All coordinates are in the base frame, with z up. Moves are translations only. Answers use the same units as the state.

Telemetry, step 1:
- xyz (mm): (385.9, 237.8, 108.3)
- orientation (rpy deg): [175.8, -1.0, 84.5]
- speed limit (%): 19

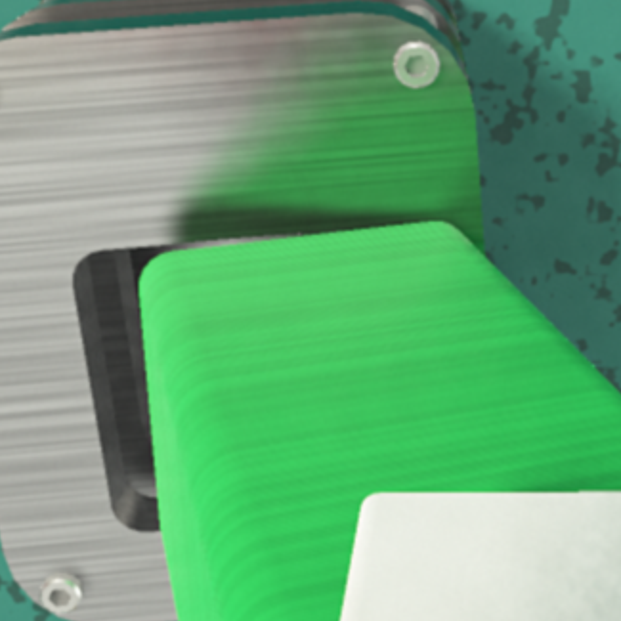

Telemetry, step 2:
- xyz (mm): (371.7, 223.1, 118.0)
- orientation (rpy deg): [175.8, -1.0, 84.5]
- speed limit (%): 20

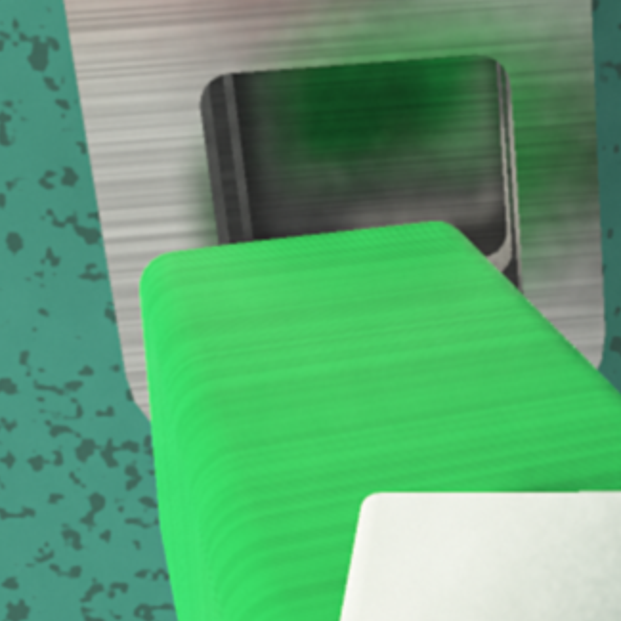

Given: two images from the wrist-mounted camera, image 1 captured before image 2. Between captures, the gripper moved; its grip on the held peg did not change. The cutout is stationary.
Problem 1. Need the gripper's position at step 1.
(385.9, 237.8, 108.3)
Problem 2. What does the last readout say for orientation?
[175.8, -1.0, 84.5]
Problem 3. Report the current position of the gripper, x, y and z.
(371.7, 223.1, 118.0)
